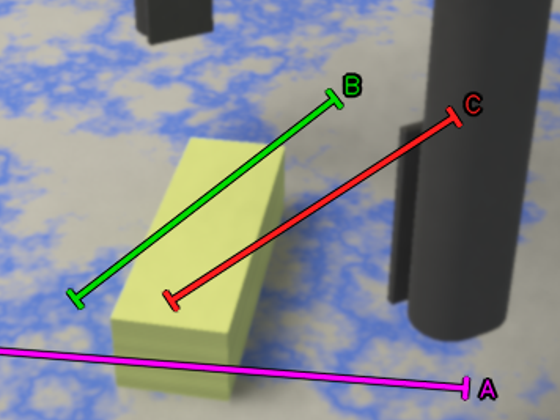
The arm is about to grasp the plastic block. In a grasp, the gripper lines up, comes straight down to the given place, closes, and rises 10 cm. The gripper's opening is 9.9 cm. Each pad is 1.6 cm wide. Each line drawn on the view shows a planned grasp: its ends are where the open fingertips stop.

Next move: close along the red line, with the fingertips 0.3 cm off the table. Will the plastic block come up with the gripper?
No.
